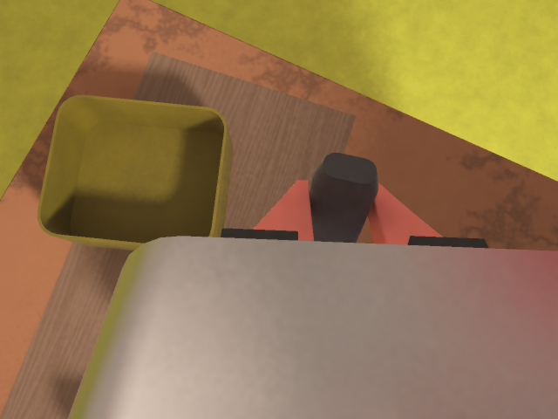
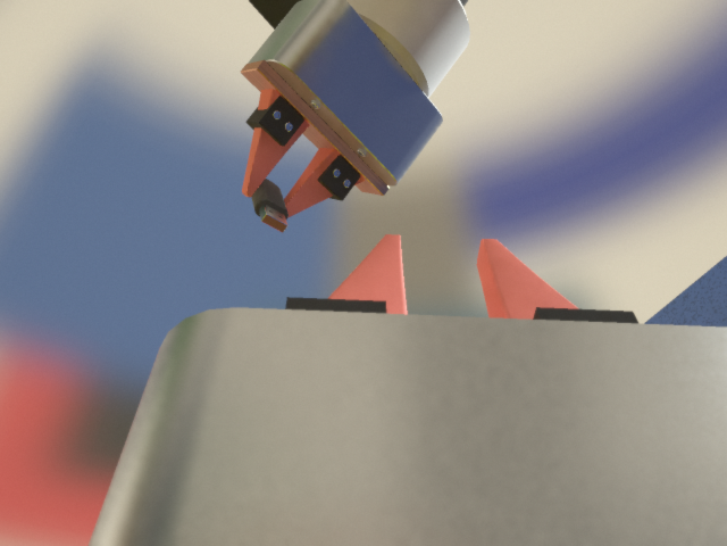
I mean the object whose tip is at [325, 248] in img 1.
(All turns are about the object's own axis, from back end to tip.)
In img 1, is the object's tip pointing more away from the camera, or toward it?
away

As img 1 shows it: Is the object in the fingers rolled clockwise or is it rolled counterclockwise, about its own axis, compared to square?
clockwise
